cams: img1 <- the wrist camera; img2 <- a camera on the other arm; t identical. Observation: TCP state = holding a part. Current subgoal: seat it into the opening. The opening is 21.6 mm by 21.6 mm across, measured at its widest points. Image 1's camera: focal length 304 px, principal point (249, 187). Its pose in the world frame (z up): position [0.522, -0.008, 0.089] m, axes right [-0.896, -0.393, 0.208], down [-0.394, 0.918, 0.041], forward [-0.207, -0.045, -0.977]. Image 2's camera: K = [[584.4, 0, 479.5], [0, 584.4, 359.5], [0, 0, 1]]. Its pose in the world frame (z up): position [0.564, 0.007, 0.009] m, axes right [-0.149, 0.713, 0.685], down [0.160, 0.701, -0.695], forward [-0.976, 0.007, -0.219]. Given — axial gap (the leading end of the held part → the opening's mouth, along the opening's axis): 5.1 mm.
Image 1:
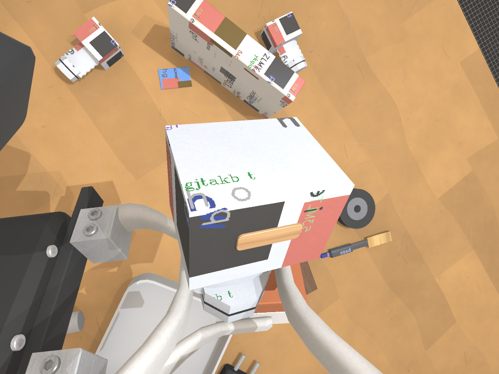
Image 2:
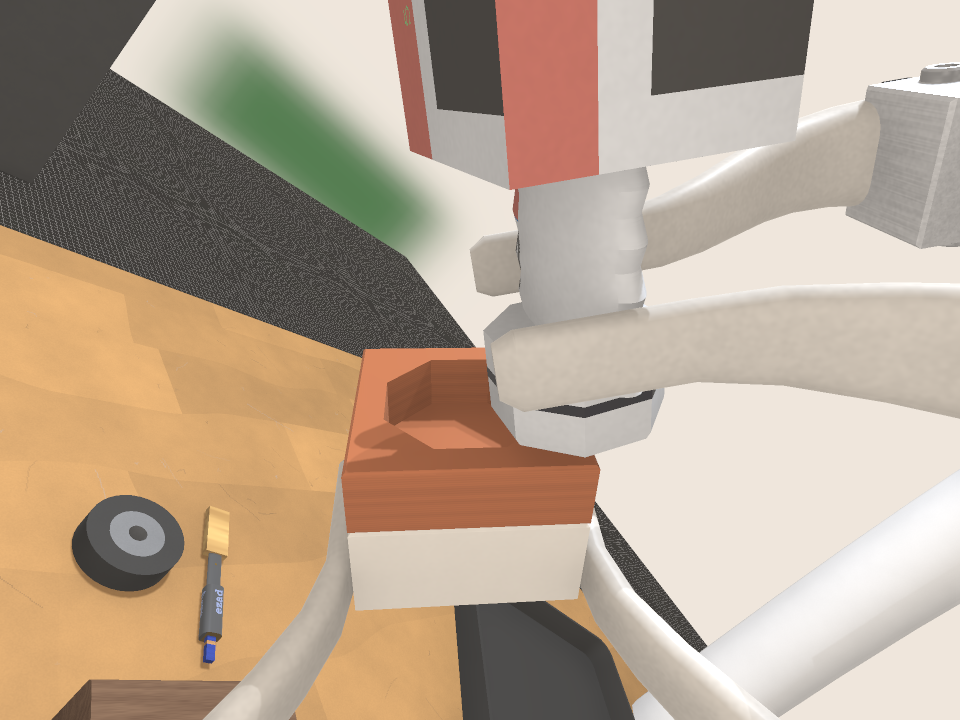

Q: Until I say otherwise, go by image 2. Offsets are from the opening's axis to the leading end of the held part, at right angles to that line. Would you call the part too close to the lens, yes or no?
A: Yes

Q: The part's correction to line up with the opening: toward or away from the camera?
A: Away

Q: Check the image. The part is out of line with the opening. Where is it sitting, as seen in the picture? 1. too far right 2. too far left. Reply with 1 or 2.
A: 1

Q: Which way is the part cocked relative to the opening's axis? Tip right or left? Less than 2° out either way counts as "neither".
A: Right

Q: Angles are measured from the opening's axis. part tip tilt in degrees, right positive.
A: 8

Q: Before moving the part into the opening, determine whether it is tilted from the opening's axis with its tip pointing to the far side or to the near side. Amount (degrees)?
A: Near side, 2°

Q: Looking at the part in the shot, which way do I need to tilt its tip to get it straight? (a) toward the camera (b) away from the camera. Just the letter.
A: b
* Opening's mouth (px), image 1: (257, 260)
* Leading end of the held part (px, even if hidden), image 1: (230, 291)
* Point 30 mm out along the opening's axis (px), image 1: (268, 211)
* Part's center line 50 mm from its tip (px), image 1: (252, 165)
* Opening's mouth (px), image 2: (465, 398)
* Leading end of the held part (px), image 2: (576, 408)
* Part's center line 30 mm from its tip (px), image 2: (568, 144)
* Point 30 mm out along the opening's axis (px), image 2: (471, 174)
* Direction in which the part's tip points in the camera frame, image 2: [0.10, 0.89, 0.45]
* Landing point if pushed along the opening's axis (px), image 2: (571, 443)
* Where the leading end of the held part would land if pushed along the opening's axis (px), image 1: (229, 297)

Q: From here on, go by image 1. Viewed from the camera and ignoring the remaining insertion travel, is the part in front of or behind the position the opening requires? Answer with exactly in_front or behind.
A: in_front
